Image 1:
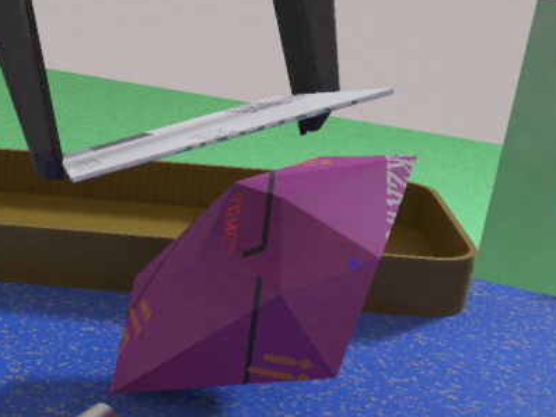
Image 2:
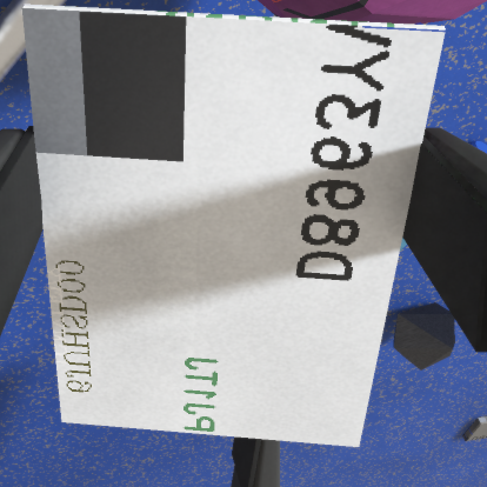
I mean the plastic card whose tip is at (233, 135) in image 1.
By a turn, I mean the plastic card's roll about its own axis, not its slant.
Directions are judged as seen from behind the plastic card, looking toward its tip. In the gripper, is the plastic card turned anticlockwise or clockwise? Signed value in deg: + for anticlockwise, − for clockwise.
-5

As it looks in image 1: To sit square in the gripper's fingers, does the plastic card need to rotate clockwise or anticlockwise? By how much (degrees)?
Clockwise, 5°

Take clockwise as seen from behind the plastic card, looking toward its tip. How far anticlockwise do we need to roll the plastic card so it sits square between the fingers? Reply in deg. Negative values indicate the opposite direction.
+5

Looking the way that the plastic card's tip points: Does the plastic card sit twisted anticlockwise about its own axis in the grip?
No
